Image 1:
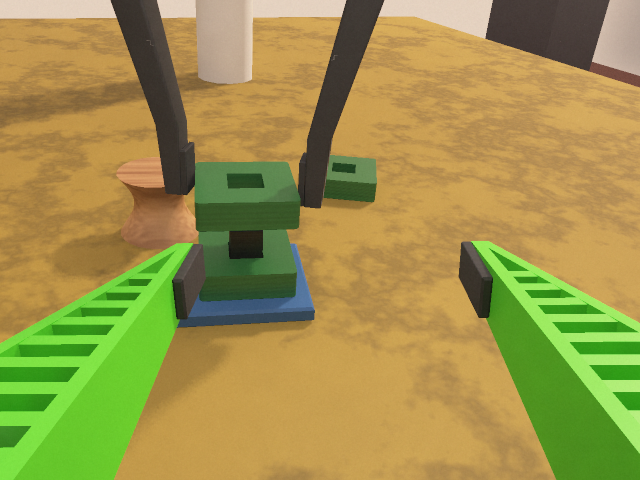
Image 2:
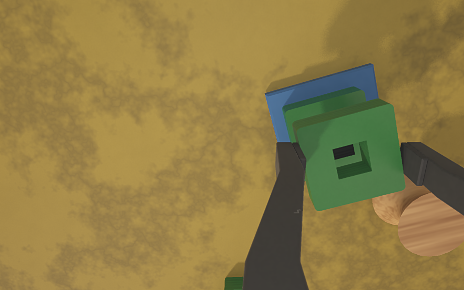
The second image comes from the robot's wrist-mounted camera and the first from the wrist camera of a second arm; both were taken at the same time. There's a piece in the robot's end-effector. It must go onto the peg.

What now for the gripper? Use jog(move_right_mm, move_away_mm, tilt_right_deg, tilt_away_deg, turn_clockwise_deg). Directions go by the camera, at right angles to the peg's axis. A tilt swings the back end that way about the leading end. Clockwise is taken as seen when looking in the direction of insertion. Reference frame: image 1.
jog(0.2, 0.0, 0, 0, 0)

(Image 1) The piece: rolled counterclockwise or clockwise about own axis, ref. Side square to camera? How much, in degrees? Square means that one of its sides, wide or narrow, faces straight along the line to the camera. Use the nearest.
counterclockwise, 4°

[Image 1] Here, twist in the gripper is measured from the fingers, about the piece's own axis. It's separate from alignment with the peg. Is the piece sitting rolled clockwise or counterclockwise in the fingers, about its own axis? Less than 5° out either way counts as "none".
counterclockwise
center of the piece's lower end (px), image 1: (245, 207)
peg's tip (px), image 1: (245, 223)
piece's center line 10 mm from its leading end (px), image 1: (245, 182)
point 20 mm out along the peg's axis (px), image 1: (245, 173)
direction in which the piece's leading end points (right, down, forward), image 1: [-0.06, 0.87, 0.49]
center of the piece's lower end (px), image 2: (343, 150)
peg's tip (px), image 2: (338, 145)
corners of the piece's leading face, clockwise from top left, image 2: (291, 121), (381, 96), (393, 178), (310, 199)
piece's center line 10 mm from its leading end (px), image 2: (351, 159)
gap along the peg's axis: 6.7 mm
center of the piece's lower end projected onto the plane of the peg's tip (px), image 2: (339, 145)
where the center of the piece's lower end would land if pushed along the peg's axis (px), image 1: (245, 223)
